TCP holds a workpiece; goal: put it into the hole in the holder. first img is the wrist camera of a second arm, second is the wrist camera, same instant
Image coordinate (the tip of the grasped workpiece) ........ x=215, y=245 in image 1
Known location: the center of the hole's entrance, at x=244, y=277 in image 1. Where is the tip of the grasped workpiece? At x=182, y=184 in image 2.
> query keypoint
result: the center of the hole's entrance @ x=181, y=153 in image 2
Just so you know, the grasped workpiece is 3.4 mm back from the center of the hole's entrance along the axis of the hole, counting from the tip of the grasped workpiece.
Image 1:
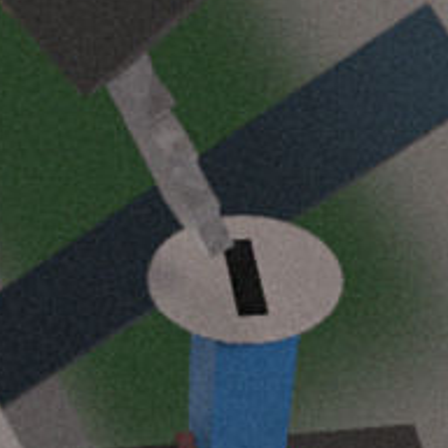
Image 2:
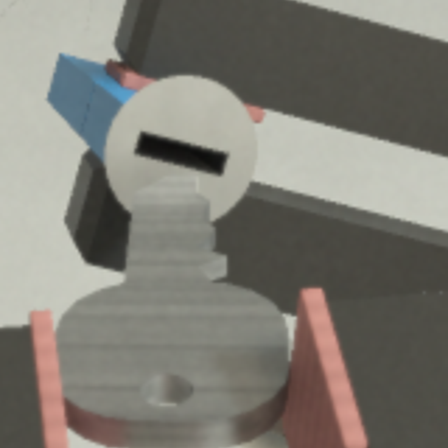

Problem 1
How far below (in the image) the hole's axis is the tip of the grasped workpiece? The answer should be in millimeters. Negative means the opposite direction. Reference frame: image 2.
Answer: +2.3

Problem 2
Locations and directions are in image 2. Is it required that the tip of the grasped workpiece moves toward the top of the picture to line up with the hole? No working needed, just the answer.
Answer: yes

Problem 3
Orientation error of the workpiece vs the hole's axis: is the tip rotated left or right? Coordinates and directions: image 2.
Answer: right

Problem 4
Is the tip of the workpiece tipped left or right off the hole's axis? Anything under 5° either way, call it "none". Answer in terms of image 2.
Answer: right

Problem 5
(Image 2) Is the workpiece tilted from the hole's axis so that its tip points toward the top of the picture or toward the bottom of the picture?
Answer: up

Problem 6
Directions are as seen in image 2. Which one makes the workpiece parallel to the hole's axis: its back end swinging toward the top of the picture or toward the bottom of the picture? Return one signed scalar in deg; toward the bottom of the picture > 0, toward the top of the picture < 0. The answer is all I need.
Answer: -20

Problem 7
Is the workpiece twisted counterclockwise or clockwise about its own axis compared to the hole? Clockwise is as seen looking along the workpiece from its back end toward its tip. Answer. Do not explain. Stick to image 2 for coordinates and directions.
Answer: counterclockwise

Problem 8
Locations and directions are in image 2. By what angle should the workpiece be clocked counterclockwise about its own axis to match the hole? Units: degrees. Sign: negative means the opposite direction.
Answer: -19
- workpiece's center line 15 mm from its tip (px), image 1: x=130, y=74
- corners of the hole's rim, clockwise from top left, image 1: x=220, y=241, x=250, y=238, x=269, y=315, x=238, y=317
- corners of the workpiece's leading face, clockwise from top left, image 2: x=168, y=175, x=196, y=174, x=196, y=193, x=169, y=193
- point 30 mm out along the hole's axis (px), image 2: x=260, y=218
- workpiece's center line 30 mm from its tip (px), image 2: x=168, y=383
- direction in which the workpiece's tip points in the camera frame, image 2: [0.14, -0.61, 0.78]
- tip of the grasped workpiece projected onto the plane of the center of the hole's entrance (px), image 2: x=175, y=177
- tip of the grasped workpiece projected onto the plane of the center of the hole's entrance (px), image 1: x=214, y=280
